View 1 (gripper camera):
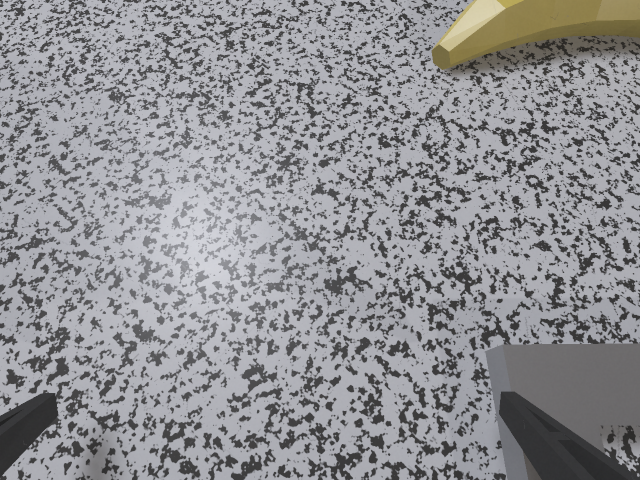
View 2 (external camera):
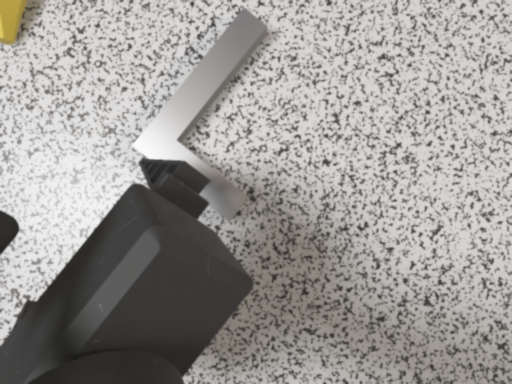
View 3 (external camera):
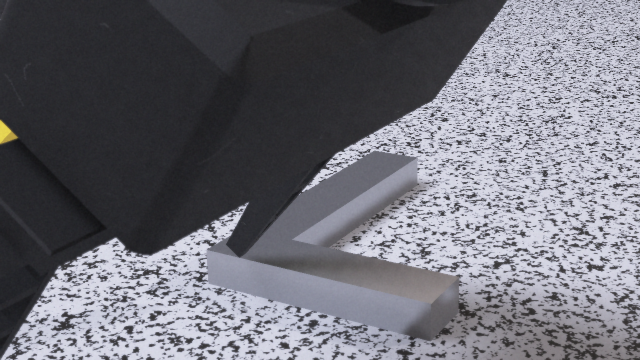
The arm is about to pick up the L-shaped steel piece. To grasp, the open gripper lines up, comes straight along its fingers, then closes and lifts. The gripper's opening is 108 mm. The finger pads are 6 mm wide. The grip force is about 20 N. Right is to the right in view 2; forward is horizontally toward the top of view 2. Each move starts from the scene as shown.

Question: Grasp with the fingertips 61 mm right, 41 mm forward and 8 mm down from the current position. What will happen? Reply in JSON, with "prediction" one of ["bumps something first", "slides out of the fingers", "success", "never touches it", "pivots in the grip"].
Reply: {"prediction": "success"}

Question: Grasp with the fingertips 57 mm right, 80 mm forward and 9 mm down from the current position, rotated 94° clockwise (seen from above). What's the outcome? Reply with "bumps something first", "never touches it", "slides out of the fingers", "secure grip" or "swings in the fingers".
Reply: secure grip

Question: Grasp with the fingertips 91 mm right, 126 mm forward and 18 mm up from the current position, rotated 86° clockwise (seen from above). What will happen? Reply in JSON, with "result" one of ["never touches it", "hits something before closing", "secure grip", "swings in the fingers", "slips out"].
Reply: {"result": "never touches it"}
